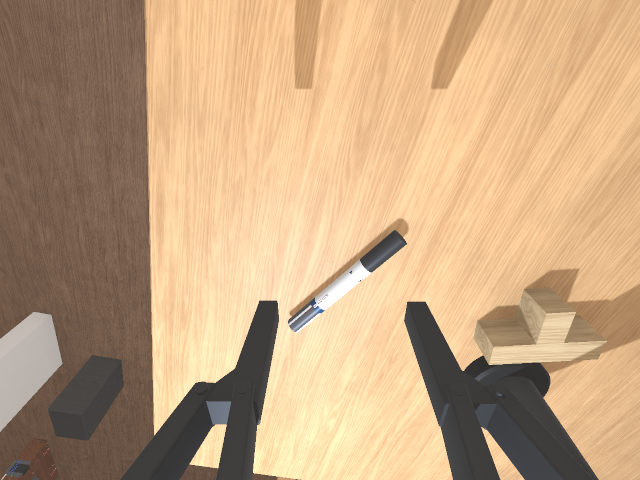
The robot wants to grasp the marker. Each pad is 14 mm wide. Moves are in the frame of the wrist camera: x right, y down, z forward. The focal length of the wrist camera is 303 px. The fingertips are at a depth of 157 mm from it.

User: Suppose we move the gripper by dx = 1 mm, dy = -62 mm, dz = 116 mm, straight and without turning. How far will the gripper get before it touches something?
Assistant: About 118 mm

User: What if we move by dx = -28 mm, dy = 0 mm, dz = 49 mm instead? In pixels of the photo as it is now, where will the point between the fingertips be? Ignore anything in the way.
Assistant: (295, 294)

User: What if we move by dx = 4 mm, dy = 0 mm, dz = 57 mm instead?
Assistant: (341, 292)

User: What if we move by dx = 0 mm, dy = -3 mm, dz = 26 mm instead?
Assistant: (338, 296)

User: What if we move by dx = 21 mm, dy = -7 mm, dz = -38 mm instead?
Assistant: (402, 315)

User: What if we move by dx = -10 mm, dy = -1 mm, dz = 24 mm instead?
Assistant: (321, 300)

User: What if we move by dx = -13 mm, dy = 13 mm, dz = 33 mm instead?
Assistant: (317, 319)

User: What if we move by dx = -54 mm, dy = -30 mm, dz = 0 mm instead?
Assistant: (238, 253)

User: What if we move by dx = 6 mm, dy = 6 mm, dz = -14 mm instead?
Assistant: (357, 330)
